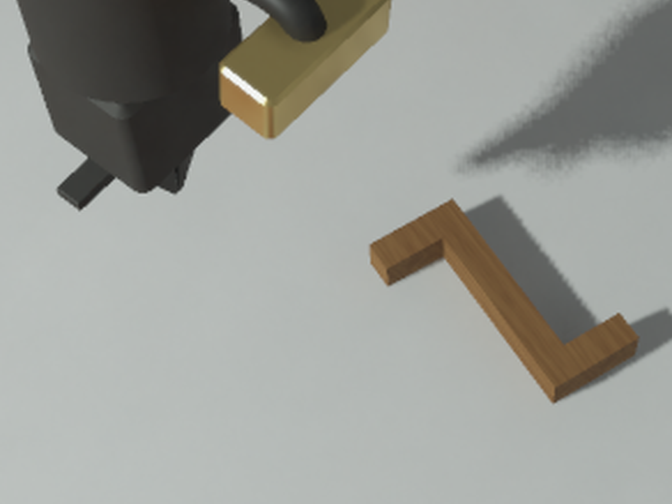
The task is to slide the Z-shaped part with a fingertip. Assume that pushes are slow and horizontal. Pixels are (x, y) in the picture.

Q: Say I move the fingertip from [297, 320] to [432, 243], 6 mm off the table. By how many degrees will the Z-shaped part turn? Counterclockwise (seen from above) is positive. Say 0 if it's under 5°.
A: -22
